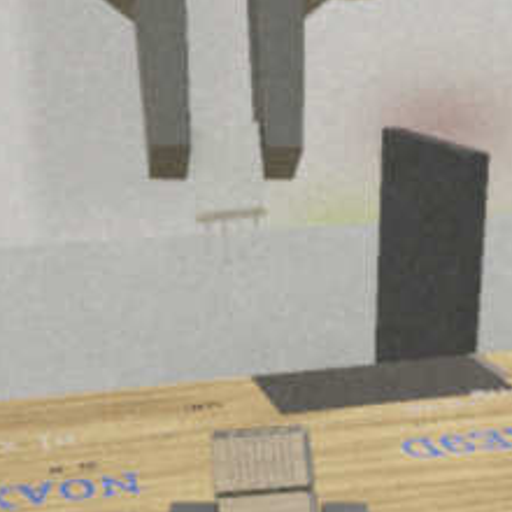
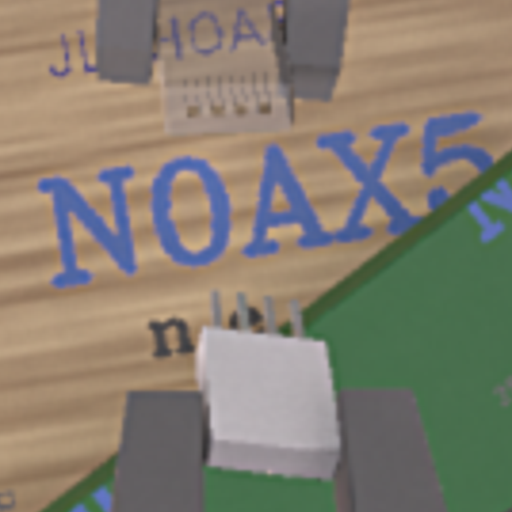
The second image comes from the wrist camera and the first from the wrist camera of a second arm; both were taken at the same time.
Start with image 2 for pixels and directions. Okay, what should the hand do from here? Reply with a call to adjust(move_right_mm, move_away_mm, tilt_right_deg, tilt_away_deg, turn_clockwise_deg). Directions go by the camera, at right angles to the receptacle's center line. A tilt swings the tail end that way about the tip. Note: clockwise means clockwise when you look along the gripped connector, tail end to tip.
adjust(0.8, -4.8, 2, -1, -11)

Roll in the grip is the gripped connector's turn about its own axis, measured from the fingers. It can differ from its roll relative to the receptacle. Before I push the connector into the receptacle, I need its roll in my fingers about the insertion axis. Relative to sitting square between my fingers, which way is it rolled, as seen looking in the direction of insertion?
Clockwise

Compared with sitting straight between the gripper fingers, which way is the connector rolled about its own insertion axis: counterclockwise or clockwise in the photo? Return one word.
clockwise
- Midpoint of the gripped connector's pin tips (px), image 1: (234, 261)
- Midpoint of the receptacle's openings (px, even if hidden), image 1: (257, 431)
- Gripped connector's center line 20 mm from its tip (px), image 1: (225, 145)
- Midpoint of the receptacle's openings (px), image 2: (229, 110)
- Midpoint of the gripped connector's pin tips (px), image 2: (254, 297)
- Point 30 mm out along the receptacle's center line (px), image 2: (257, 266)
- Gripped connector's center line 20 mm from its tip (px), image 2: (270, 437)
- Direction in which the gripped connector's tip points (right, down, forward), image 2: [-0.03, -0.50, 0.86]
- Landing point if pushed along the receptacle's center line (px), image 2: (229, 149)
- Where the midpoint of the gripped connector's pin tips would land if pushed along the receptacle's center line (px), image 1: (253, 438)
